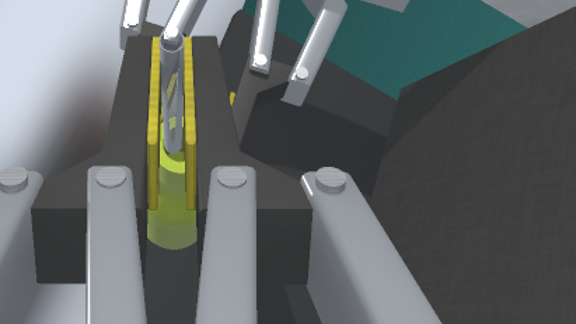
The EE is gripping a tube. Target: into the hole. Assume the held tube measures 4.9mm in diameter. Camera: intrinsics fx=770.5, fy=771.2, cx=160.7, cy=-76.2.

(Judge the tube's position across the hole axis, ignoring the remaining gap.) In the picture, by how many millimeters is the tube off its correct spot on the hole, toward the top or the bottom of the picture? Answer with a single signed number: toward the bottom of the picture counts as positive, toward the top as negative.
+5 mm

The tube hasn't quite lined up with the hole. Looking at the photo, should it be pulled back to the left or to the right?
It should be pulled back to the right.

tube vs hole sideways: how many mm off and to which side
3 mm, left

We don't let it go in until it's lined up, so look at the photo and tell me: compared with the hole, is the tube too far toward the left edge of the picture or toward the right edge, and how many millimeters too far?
Toward the left edge, 3 mm
